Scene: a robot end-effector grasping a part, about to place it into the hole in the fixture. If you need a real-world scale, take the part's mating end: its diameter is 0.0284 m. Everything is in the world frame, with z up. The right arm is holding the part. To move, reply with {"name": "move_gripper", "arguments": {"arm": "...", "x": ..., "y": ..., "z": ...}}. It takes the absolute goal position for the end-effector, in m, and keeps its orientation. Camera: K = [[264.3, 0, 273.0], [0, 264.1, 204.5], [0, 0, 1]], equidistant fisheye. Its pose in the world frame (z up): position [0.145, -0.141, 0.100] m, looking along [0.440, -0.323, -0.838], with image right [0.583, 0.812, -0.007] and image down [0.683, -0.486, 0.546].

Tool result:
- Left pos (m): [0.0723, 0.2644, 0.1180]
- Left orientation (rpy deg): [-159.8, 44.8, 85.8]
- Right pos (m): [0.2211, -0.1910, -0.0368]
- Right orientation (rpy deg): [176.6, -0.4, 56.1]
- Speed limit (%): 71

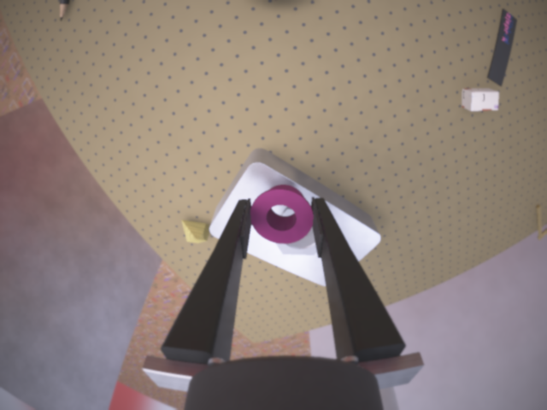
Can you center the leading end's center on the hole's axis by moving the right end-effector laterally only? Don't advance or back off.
{"name": "move_gripper", "arguments": {"arm": "right", "x": 0.2605, "y": -0.2011, "z": -0.0368}}
